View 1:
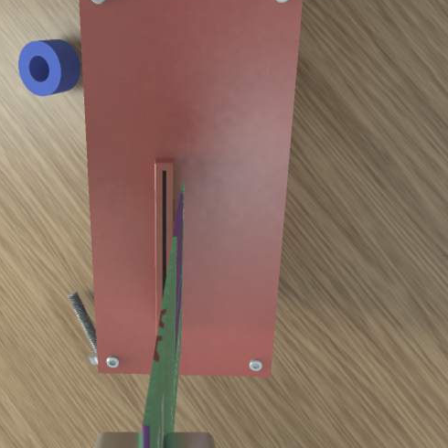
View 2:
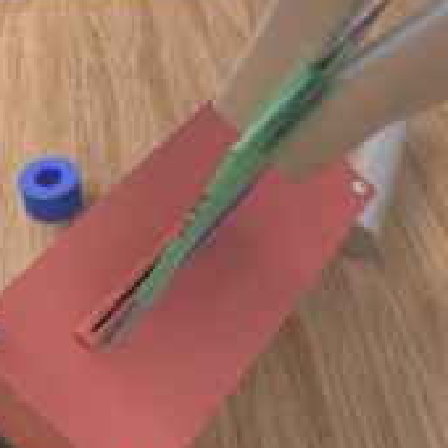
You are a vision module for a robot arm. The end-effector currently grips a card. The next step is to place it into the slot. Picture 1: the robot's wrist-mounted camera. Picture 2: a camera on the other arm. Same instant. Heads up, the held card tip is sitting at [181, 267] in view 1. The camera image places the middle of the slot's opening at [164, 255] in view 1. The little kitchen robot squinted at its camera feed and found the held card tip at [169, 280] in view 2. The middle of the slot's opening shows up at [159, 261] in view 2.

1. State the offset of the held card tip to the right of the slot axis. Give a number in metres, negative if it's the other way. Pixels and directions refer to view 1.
0.0053

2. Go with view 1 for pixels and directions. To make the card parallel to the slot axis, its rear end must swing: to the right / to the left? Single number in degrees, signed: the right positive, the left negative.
4

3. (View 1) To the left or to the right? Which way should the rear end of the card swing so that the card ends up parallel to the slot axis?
Right

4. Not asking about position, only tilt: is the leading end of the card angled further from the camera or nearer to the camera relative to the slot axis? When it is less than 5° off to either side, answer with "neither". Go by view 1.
neither

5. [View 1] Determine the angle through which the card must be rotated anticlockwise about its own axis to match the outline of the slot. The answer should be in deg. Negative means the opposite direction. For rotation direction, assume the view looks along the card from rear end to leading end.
0

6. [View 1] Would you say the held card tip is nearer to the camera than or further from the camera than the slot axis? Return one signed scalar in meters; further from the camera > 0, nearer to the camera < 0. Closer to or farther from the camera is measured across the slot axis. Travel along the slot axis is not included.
0.0032
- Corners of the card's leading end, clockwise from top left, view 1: [181, 188], [184, 188], [181, 338], [178, 337]
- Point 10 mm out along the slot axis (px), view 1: [163, 271]
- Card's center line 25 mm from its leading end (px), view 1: [176, 316]
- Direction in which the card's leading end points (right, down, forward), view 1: [0.11, -0.32, 0.94]
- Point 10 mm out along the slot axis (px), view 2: [172, 245]
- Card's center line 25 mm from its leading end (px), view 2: [201, 236]
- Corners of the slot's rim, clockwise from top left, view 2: [213, 200], [216, 203], [96, 331], [92, 327]
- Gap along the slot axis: 0.0017 m
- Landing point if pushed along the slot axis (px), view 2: [166, 283]
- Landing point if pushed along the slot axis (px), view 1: [181, 264]

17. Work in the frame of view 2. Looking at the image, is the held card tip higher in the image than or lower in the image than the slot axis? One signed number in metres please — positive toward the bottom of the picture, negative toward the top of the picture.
0.0059
